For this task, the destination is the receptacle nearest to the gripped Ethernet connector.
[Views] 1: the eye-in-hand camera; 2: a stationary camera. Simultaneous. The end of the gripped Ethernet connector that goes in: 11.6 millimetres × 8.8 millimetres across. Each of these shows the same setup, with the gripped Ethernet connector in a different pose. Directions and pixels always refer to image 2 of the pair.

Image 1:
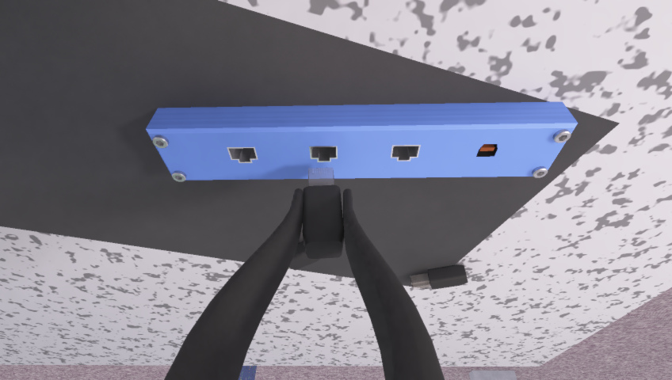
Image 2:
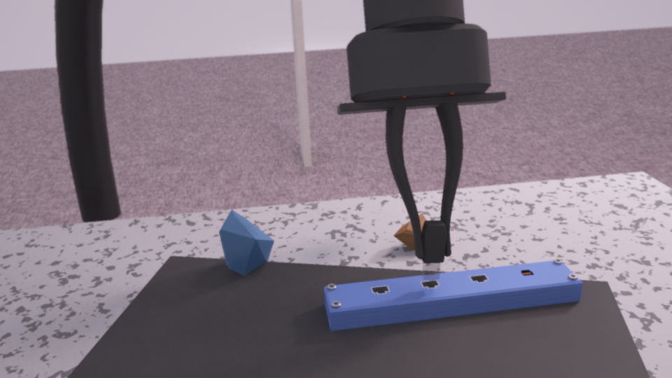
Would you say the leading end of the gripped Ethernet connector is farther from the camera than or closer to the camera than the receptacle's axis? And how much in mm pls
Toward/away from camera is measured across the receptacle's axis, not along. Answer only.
5.2 mm closer
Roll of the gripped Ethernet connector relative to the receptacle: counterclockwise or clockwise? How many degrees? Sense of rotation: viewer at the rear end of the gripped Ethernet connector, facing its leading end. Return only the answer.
1 deg clockwise
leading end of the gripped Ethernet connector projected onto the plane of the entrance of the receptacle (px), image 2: (430, 287)

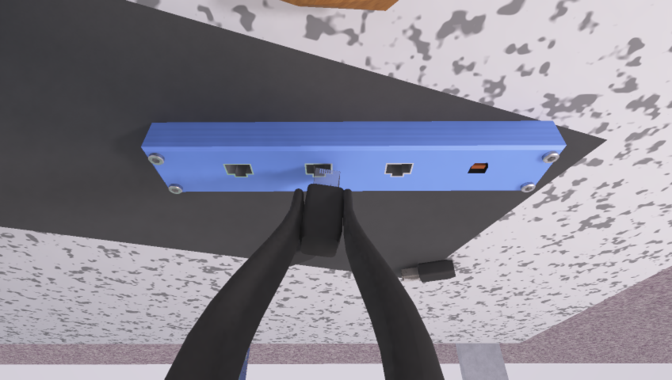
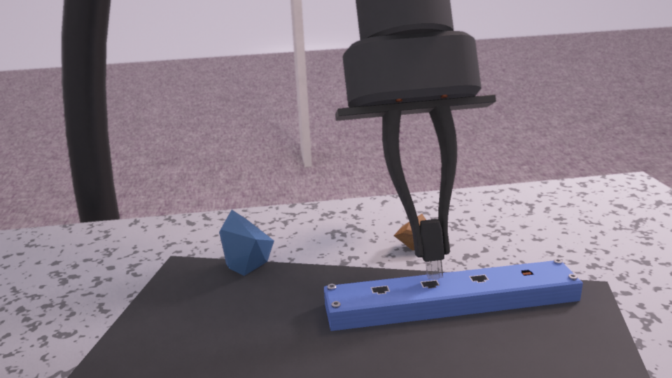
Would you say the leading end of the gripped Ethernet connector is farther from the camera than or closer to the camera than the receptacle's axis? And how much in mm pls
2.5 mm farther
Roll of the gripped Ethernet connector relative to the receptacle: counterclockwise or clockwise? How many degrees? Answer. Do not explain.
8 deg clockwise
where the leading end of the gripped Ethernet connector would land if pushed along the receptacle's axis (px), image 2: (434, 282)

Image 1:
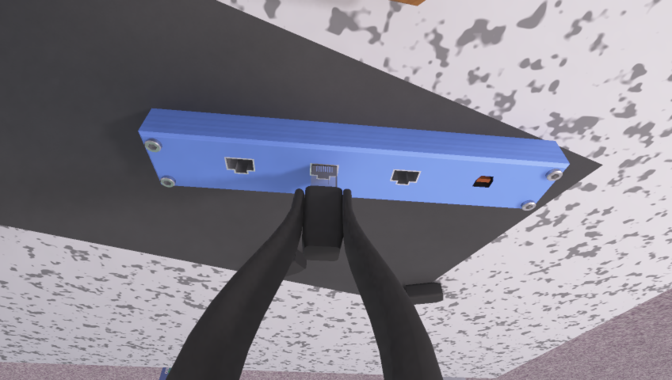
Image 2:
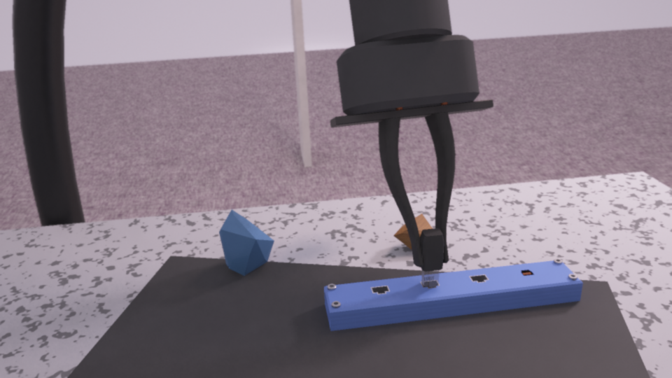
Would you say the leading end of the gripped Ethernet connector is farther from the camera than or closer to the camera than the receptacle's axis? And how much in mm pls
0.0 mm
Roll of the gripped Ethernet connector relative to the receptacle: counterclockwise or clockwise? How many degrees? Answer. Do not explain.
0 deg
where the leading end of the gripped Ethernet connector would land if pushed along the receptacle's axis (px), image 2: (430, 283)

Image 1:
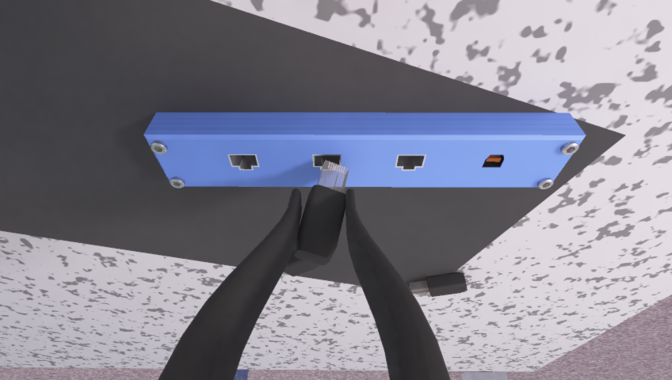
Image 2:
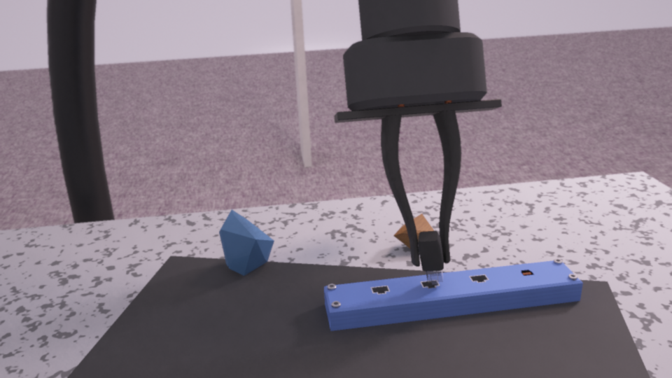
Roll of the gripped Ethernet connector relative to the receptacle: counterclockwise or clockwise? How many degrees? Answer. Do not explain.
18 deg clockwise
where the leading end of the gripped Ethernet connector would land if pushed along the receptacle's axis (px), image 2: (435, 283)

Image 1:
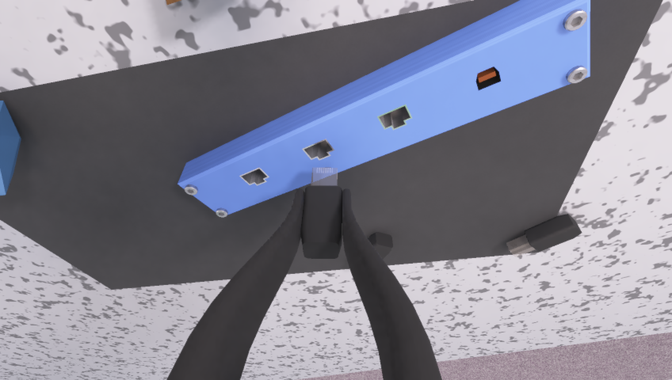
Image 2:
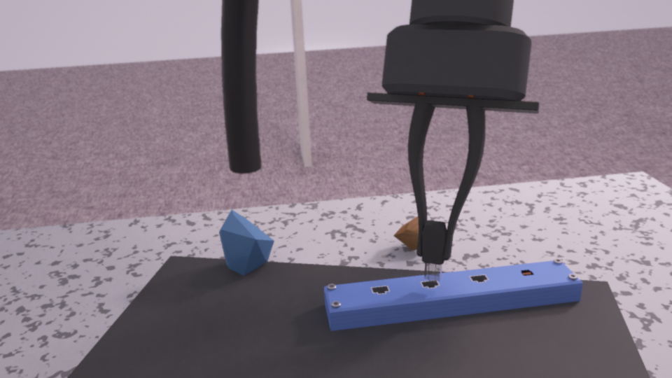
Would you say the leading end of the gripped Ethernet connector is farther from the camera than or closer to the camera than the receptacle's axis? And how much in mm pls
6.7 mm closer
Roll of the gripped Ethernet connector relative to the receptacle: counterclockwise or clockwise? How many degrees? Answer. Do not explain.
29 deg clockwise
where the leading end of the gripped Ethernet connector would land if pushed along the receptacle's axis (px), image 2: (432, 288)
